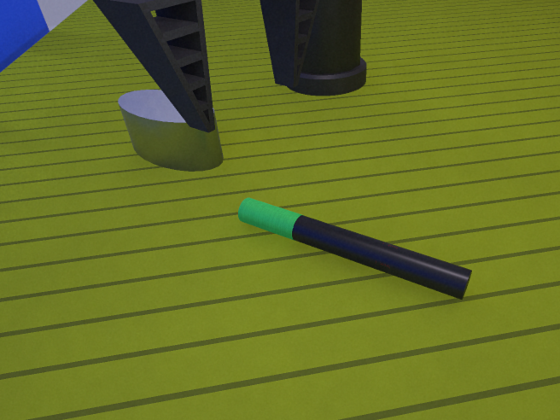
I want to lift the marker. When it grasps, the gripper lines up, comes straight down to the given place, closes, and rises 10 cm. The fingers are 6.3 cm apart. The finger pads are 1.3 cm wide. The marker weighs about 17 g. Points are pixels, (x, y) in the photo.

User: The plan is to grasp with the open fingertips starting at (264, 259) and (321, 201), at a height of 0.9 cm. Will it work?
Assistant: Yes.
